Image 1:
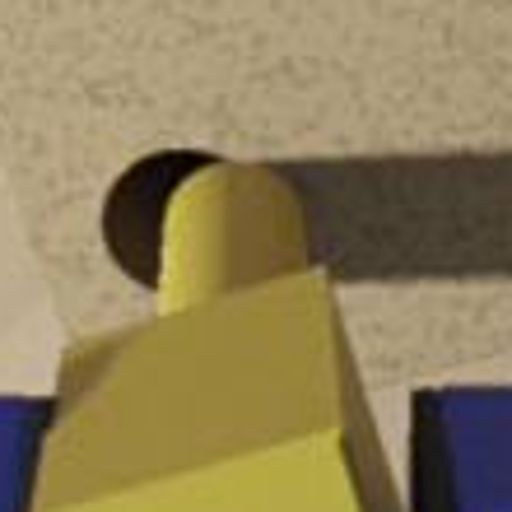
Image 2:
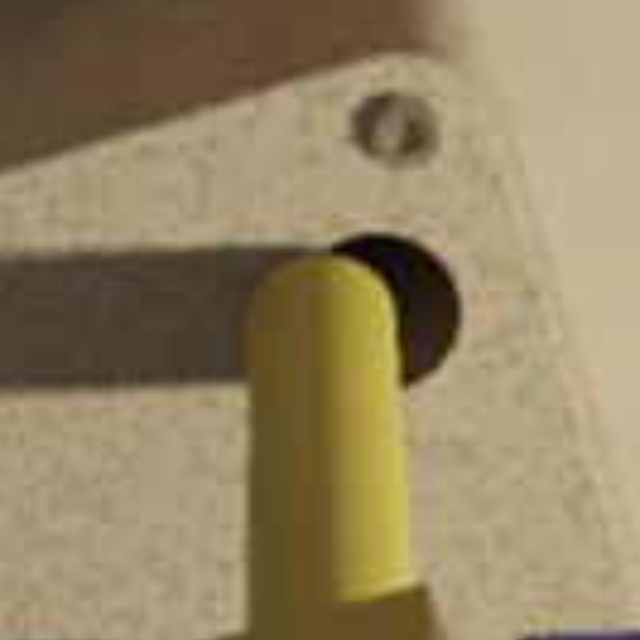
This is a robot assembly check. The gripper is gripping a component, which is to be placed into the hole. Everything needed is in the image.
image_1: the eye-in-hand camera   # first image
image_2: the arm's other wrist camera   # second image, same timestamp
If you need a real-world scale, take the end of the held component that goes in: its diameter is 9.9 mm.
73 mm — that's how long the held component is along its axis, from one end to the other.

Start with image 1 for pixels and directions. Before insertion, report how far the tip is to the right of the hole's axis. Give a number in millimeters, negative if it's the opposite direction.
3.8

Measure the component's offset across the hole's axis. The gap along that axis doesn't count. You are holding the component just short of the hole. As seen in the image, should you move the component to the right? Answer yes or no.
No

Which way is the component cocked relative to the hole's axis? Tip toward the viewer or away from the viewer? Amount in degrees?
away, 10°

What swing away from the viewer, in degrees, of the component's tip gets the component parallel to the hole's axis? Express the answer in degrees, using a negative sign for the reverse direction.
-10

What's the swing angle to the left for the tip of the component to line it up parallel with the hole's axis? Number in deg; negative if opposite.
1

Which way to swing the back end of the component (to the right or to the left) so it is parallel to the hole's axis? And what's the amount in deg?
right, 1°
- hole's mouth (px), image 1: (182, 222)
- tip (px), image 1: (234, 228)
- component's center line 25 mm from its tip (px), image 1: (234, 330)
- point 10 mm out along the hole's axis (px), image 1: (181, 282)
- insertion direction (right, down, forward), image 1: [0.00, -0.41, 0.91]
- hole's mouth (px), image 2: (376, 314)
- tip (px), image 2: (320, 319)
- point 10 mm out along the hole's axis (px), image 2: (379, 369)
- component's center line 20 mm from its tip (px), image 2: (325, 482)
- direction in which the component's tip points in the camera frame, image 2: [-0.01, -0.54, 0.84]
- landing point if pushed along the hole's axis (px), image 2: (320, 313)
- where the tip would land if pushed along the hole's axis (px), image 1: (234, 223)

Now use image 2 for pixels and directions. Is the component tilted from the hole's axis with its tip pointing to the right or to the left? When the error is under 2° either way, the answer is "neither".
neither

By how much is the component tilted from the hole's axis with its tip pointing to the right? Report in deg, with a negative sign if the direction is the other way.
0

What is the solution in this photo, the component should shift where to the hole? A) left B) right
B

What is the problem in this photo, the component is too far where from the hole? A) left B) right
A
